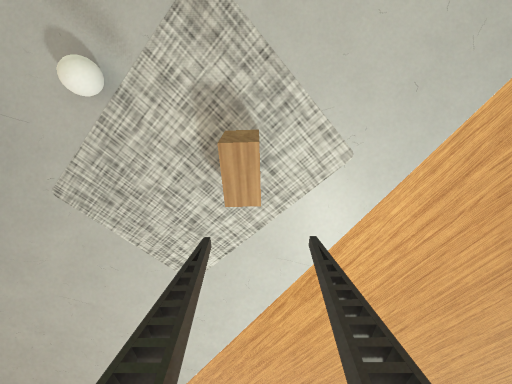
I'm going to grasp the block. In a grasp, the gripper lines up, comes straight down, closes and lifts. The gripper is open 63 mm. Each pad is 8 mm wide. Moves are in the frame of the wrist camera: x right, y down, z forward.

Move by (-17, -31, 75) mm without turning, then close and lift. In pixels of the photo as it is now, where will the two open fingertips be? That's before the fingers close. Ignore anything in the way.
(209, 193) and (272, 192)

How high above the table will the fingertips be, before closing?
42 mm

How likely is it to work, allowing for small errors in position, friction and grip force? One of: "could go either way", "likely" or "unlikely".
likely

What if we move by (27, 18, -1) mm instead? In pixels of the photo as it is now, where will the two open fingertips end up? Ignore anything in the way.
(252, 269) and (351, 269)

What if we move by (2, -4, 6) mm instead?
(215, 234) and (309, 233)
